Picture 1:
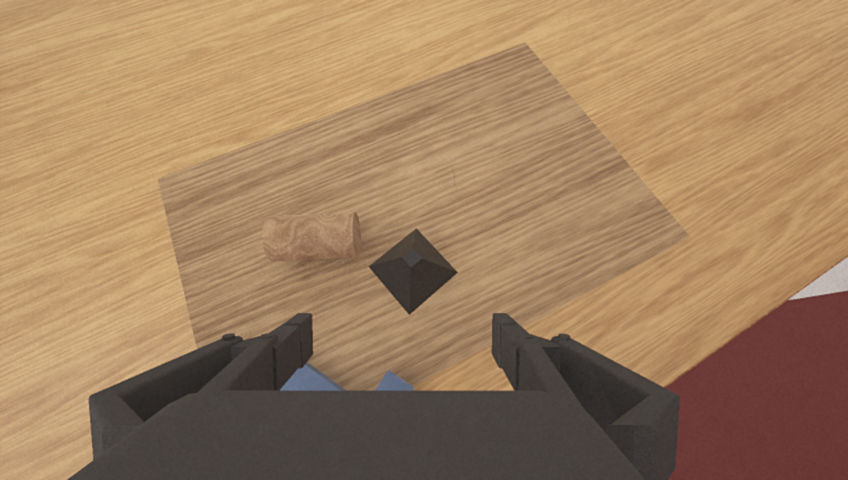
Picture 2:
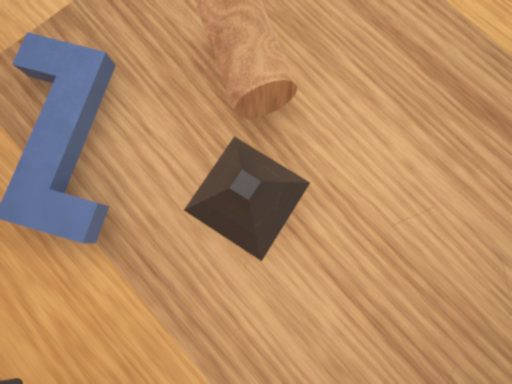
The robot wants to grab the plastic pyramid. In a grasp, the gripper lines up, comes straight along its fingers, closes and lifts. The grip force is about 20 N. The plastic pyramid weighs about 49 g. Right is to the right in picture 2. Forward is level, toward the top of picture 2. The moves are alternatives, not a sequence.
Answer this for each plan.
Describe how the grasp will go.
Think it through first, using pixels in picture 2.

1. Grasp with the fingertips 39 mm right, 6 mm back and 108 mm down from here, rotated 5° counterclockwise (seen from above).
Open fingertips: (179, 163) and (230, 307)
Their height above the table: 10 mm
Way in: clear.
The fingers overlap it by 4 mm from their tips.
They meet a corner or a slope.
That's too steep for friction to hold.
Answer: It slips out of the fingers as they lift.

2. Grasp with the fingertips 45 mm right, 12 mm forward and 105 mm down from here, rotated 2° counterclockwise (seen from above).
Open fingertips: (192, 133) and (237, 276)
Their height above the table: 13 mm
Way in: clear.
The fingers overlap it by 11 mm from their tips.
They meet a corner or a slope.
That's too steep for friction to hold.
Answer: It slips out of the fingers as they lift.
